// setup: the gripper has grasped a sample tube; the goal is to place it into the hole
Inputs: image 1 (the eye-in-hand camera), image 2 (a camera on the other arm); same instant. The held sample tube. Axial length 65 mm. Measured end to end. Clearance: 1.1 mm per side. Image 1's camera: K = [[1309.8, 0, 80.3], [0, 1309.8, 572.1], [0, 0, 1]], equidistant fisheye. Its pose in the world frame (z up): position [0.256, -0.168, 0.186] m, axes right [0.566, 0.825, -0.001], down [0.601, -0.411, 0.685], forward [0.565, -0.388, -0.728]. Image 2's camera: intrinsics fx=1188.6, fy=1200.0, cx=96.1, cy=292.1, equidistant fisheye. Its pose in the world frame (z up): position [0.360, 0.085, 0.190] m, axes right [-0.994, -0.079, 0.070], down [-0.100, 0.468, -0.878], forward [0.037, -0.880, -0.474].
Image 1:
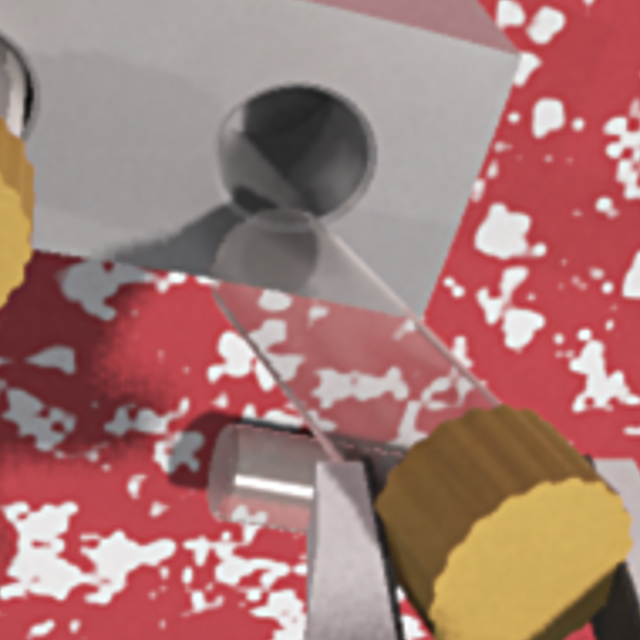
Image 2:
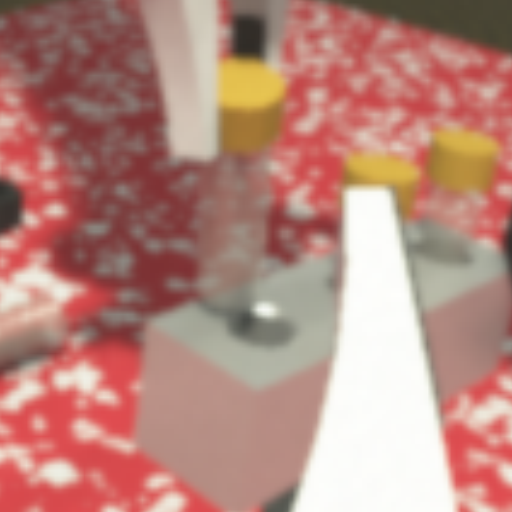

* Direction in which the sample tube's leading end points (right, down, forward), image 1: [-0.25, -0.60, 0.76]
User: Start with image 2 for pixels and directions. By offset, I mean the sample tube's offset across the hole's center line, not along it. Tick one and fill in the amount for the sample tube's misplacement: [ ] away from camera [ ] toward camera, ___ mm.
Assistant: Away from camera, 8.3 mm
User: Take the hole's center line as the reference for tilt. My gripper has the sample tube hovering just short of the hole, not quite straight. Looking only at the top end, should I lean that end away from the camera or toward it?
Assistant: Away from the camera.
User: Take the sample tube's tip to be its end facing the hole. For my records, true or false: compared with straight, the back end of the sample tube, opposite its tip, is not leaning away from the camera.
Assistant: True
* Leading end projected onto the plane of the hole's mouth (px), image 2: x=226, y=305
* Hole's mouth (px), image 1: x=294, y=159
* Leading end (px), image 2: x=228, y=291
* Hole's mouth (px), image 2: x=261, y=326
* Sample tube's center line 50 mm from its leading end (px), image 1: x=459, y=486
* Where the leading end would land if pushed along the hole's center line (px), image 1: x=266, y=249
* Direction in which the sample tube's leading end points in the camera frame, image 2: [0.03, 0.73, 0.68]
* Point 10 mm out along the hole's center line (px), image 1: x=306, y=195
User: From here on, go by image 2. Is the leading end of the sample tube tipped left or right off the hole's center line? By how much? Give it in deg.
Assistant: Right, 3°
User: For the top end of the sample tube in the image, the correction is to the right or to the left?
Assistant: right
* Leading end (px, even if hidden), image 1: x=270, y=266
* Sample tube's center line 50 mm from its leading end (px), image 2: x=237, y=135
